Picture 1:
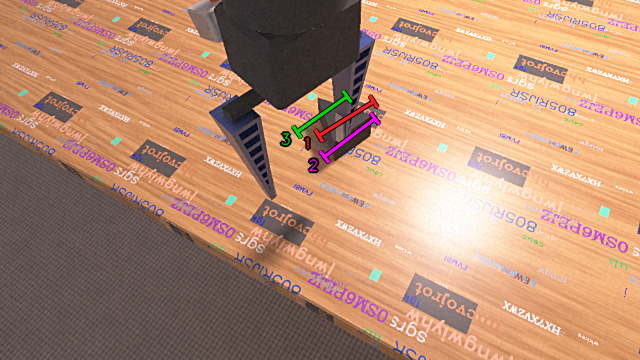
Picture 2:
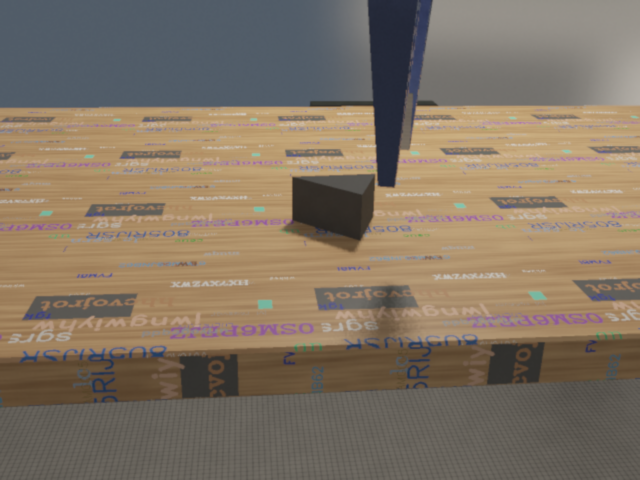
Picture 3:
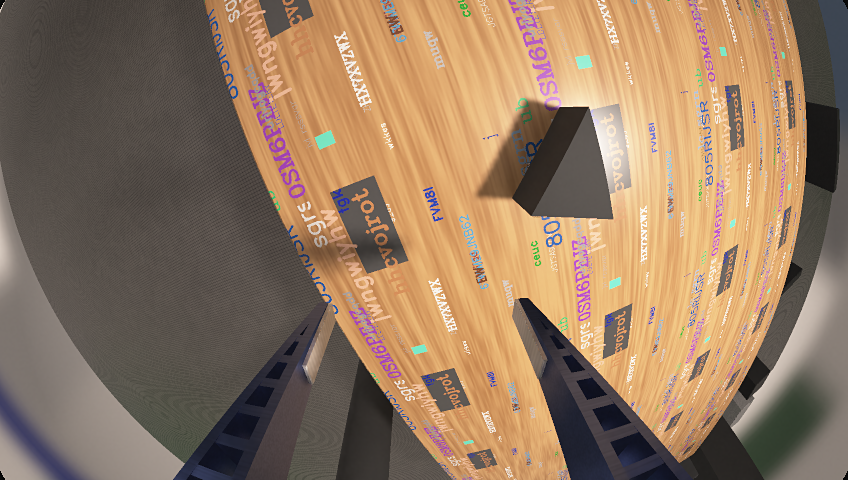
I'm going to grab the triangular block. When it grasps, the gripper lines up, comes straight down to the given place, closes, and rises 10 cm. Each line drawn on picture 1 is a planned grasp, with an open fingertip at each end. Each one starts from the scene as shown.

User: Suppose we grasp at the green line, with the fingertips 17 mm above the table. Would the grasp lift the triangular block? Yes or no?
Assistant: Yes

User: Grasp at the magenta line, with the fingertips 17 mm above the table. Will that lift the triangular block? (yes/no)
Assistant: yes

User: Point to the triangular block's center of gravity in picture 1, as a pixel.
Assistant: (341, 128)
